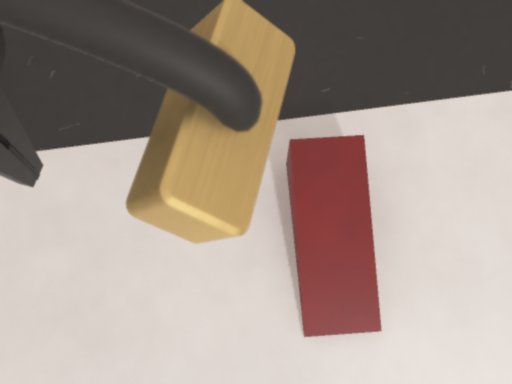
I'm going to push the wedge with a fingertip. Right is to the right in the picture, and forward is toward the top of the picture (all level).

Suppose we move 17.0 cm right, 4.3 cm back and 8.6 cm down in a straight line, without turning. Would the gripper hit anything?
Yes.
